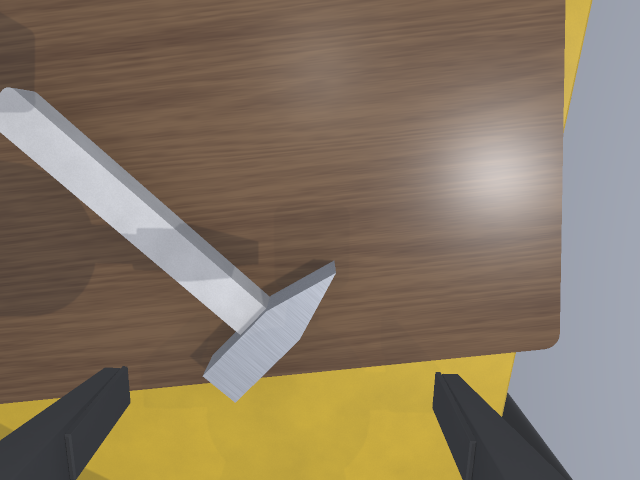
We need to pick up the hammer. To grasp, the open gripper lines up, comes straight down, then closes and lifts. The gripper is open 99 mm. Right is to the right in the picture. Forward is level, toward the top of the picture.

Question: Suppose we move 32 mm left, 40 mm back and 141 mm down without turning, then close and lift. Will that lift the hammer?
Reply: Yes.

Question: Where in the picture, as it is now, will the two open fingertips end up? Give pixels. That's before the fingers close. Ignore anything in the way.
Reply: (176, 321) and (327, 324)

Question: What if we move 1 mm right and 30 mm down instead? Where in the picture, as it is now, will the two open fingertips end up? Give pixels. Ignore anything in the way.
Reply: (165, 342) and (417, 346)

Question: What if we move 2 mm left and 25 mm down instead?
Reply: (151, 347) and (410, 352)
